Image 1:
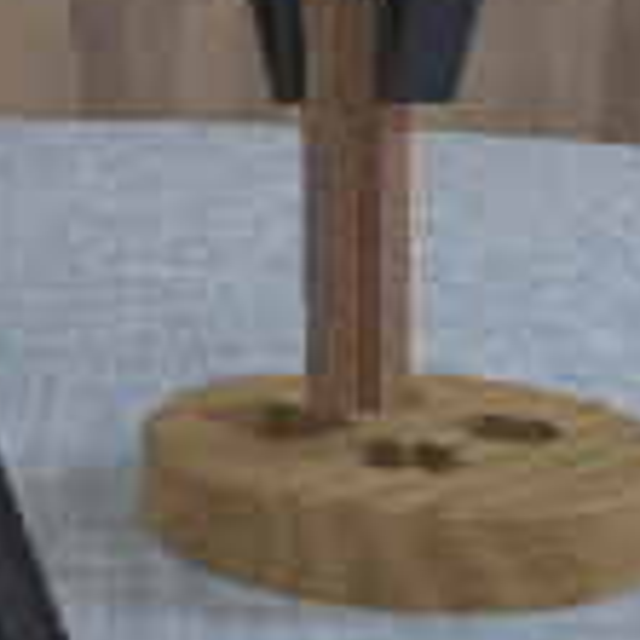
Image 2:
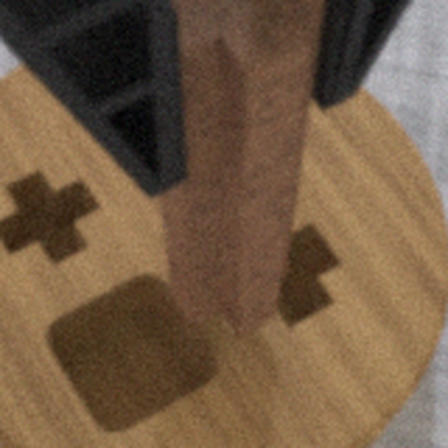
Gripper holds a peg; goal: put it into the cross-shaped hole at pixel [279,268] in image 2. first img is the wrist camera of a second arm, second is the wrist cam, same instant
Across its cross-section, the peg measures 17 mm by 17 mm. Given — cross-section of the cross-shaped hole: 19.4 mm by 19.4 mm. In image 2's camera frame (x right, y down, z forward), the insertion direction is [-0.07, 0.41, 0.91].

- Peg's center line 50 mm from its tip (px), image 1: [355, 104]
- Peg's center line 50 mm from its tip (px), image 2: [230, 111]
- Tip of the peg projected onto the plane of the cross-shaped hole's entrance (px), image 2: [225, 301]
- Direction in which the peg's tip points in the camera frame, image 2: [0.00, 0.37, 0.93]
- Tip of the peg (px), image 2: [228, 285]
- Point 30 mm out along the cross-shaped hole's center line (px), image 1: [419, 275]
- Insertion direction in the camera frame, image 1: [-0.07, 0.91, 0.42]
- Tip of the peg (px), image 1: [356, 405]
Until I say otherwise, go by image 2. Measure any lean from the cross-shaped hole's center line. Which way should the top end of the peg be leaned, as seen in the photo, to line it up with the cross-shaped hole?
Right
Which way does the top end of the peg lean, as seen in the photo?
Left
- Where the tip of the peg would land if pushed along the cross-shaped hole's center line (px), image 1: [353, 441]
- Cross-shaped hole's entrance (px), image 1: [406, 455]
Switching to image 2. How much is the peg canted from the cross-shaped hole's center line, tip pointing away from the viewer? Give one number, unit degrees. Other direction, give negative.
3
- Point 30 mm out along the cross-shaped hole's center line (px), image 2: [305, 174]
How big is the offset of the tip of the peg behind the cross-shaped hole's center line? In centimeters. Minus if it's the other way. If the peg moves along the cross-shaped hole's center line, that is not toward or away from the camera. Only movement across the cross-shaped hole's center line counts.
-0.8
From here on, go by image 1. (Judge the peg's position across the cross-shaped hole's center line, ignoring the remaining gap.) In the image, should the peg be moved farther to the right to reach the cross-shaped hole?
Yes
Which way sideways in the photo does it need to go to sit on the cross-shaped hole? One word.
right
